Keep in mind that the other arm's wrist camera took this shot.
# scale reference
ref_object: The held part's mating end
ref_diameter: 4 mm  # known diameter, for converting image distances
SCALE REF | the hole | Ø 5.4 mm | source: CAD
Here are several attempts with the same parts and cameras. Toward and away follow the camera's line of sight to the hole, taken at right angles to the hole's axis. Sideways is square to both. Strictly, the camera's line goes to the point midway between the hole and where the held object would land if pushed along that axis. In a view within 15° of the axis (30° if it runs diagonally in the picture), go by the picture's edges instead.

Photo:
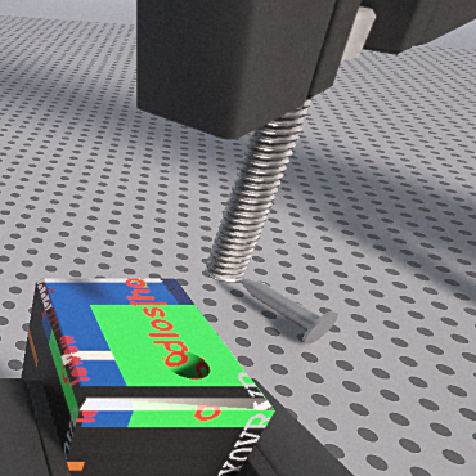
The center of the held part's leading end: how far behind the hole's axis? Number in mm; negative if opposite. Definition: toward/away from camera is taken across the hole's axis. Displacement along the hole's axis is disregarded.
0.1

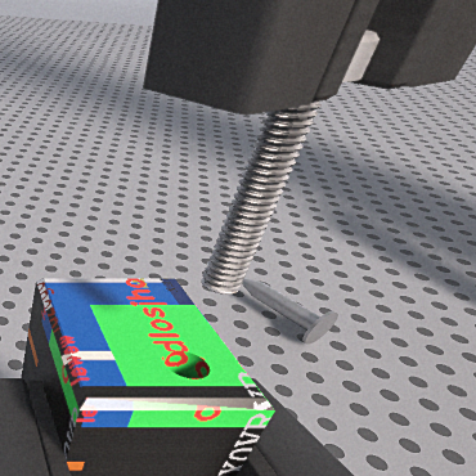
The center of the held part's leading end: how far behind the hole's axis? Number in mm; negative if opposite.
0.0
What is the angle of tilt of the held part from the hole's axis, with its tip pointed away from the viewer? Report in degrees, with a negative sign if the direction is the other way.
0

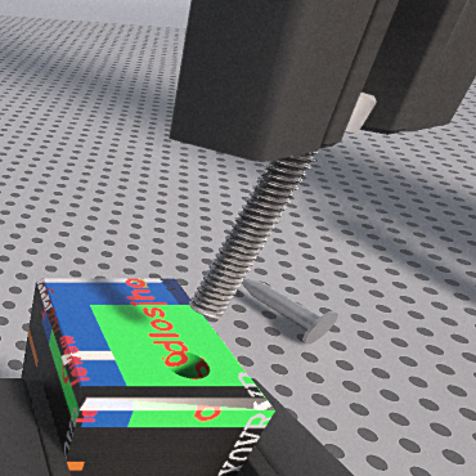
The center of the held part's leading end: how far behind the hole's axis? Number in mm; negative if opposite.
1.6
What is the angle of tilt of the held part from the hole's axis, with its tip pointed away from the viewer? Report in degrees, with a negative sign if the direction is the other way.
-11

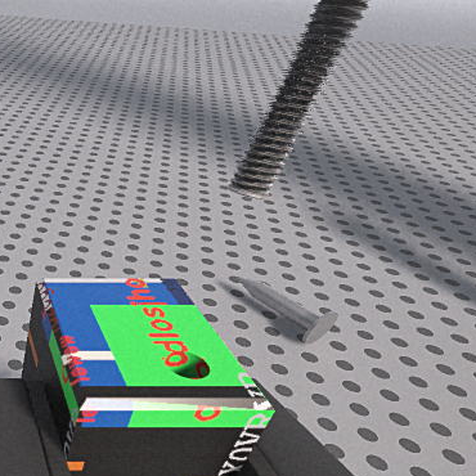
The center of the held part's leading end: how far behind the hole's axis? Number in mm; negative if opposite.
0.6
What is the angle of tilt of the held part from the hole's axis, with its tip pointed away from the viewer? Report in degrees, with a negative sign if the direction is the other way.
-10

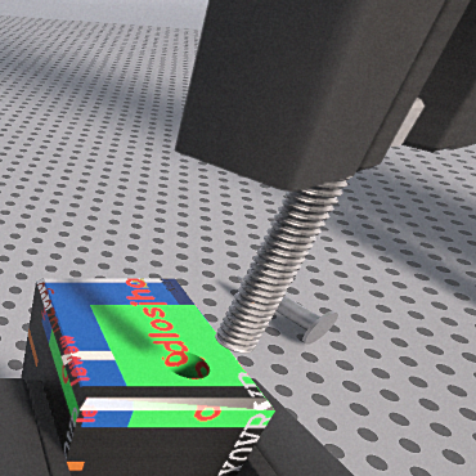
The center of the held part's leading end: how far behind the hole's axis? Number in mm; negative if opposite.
-4.6
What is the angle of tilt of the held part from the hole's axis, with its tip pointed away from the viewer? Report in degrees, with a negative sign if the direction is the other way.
-4

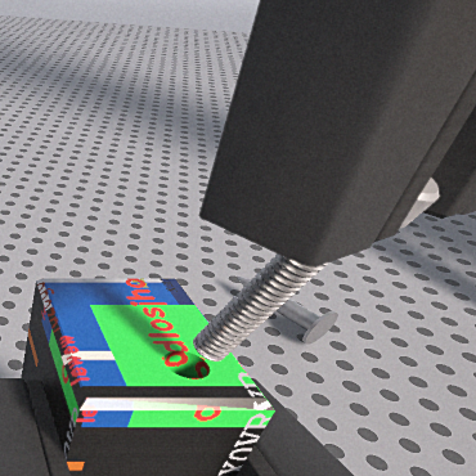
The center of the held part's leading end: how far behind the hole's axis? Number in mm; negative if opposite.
-0.8
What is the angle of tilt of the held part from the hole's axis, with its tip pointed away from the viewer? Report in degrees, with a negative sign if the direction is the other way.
4
